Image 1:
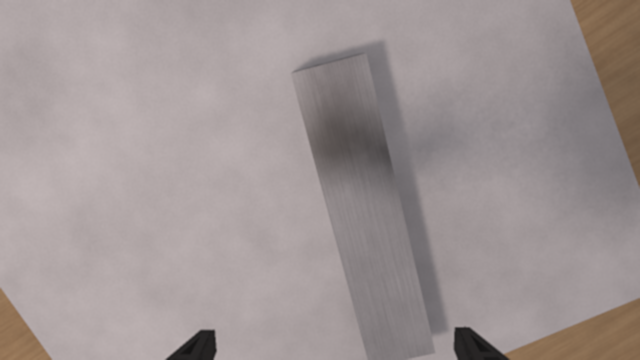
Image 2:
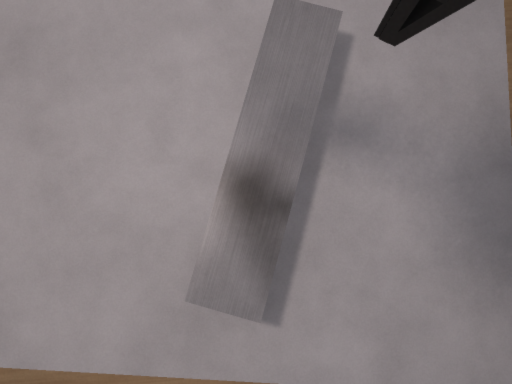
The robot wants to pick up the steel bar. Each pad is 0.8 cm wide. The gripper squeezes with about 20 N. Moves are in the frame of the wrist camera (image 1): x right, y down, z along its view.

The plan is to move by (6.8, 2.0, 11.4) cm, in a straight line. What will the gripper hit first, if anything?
Nothing

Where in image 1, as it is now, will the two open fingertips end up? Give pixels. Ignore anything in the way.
(386, 311) and (526, 309)

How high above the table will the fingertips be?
3.1 cm

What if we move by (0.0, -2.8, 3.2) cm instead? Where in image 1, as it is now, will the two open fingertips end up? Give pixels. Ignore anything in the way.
(233, 238) and (431, 235)
